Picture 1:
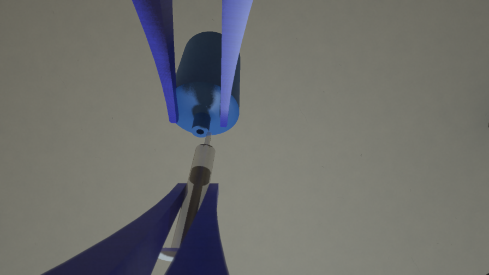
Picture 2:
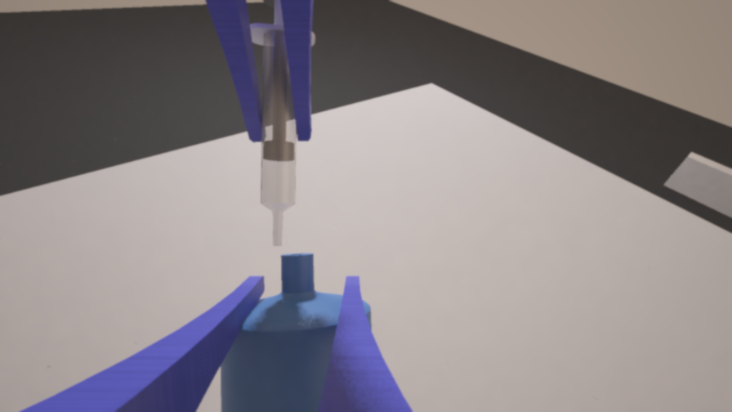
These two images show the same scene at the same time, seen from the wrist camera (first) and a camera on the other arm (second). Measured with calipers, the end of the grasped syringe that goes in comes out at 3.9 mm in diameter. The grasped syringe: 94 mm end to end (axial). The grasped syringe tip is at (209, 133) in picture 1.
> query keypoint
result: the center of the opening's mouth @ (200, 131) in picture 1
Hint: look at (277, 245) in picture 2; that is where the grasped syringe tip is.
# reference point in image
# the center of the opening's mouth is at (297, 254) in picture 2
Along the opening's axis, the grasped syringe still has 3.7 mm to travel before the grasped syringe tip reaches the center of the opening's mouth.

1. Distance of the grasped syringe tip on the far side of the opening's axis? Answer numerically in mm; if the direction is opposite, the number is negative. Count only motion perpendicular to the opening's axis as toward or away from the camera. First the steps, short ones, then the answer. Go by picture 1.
Picture 1: tip at (209, 133), opening at (200, 131)
Picture 2: tip at (277, 245), opening at (297, 254)
Let g be the gap along the axis, d the offset away from picture 1's camera, and s the offset to the right in picture 1
s ≈ 6.2 mm
In picture 1 it looks 0.0 mm out along the axis: 0.75 g + 0.67 d - 0.02 s = 0.0
In picture 2 it looks 3.6 mm out along the axis: 1.0 g + 0.06 d + 0.02 s = 3.6
Solving: g = 3.7 mm, d = -4.0 mm
So: -4.0
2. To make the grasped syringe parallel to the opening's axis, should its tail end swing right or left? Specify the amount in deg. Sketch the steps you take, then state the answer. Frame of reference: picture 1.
Tip at (209, 133)
50 mm back along its center line: (195, 198)
If it were straight, that would be at (200, 201)
The difference has a component of 5.1 px left
At about 1.87 px/mm, that's 5.1 / 1.87 = 2.7 mm
Its tail end leans asin(2.7 / 50) = 3° that way, so its tip points right
So: 3° right
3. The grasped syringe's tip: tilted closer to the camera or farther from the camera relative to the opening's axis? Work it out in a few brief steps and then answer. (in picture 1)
Tip at (209, 133)
50 mm back along its center line: (195, 198)
If it were straight, that would be at (200, 201)
The difference has a component of 1.7 px closer to the camera
At about 0.84 px/mm, that's 1.7 / 0.84 = 2.0 mm
Its tail end leans asin(2.0 / 50) = 2° that way, so its tip points farther from the camera
So: farther
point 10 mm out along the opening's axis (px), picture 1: (198, 142)
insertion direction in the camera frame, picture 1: [0.00, -0.75, 0.66]
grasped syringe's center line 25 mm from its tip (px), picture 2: (278, 178)
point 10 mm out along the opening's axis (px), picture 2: (296, 227)
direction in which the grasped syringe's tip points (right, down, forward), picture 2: [-0.01, 1.00, -0.02]
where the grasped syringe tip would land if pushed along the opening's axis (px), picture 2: (277, 255)
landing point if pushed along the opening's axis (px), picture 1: (209, 129)
